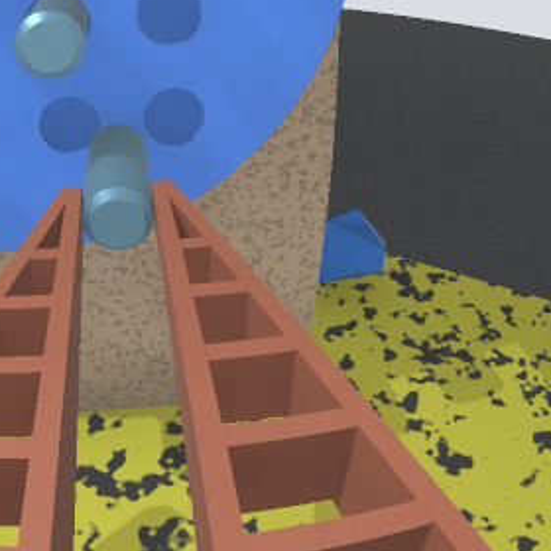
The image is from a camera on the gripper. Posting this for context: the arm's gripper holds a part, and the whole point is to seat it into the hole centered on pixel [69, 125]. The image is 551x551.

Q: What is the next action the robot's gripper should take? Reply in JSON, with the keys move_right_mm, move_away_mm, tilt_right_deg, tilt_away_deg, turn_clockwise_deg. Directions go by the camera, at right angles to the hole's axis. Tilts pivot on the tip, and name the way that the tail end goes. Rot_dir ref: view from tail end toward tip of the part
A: {"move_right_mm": -13.4, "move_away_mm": -4.5, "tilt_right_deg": 2, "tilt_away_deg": 0, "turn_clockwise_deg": 0}

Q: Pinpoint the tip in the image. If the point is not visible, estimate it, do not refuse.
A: x=117, y=148

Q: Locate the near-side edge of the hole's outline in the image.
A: x=70, y=96

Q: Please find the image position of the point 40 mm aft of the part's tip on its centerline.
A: x=117, y=221

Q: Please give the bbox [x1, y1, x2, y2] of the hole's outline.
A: [38, 96, 100, 154]

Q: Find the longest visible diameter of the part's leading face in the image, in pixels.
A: 43 px

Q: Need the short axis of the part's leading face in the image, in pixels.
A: 39 px

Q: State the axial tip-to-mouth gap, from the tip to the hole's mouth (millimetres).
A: 4.3 mm

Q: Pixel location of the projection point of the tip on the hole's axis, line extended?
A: x=68, y=131

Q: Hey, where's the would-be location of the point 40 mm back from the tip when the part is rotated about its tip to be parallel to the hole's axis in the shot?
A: x=122, y=222

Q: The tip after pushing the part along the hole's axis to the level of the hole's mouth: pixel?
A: x=117, y=142
